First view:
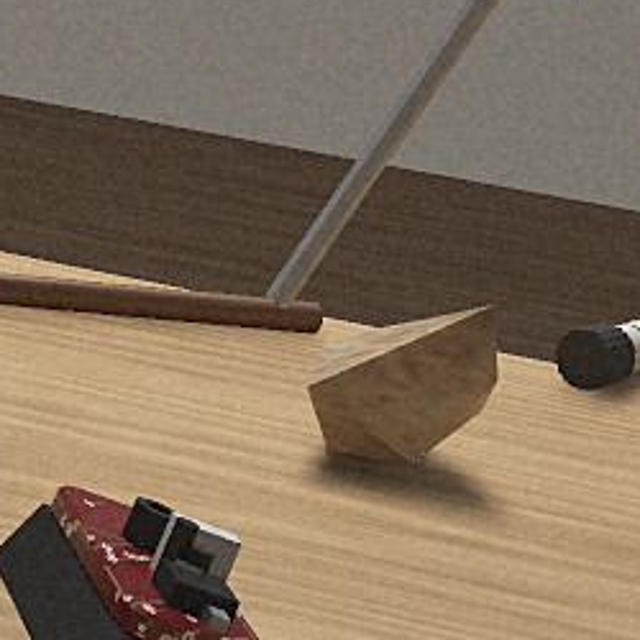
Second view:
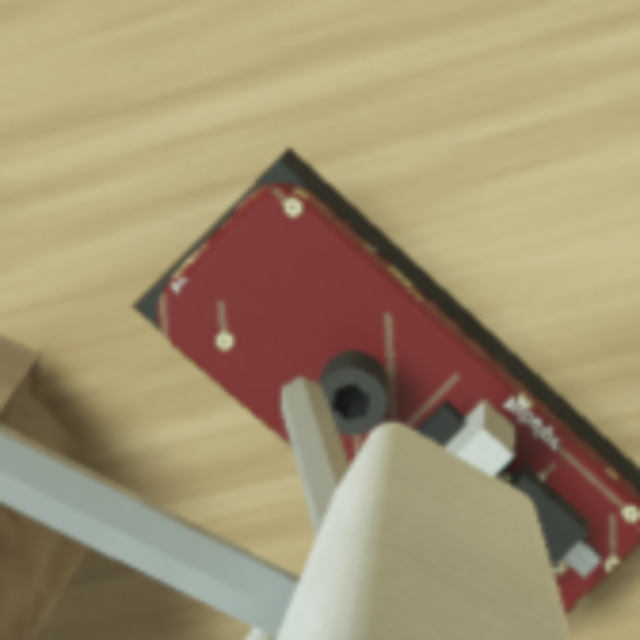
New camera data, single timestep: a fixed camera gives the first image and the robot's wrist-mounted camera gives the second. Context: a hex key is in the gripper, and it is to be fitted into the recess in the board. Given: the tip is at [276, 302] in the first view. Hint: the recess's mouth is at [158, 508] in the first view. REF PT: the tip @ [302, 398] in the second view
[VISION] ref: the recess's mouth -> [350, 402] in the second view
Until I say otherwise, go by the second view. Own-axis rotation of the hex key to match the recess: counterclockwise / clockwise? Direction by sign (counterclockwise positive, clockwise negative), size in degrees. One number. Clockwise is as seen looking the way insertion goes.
-12.8
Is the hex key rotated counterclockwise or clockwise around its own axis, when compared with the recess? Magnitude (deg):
12.8 degrees counterclockwise
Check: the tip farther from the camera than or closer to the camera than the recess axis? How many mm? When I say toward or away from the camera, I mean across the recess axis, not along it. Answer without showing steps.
10 mm closer
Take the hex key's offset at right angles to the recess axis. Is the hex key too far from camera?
No
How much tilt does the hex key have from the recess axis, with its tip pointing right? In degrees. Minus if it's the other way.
-6.7
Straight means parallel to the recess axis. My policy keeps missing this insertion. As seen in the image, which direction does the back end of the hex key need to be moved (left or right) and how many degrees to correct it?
Left, 6.7 degrees
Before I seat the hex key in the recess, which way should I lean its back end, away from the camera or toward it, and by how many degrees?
Away from the camera, by 9.6 degrees.
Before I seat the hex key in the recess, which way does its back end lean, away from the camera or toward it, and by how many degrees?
Toward the camera, by 9.6 degrees.
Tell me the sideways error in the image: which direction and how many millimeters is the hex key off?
Left, 4 mm
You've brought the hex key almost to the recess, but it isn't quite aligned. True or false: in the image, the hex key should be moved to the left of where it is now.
False
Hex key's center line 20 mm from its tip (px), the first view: [357, 183]
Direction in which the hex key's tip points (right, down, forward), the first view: [-0.56, 0.83, 0.04]
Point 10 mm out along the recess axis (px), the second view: [342, 439]
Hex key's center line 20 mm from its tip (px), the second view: [319, 454]
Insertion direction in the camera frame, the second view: [-0.06, -0.44, 0.90]
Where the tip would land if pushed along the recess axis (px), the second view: [332, 287]
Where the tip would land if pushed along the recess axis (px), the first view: [190, 504]
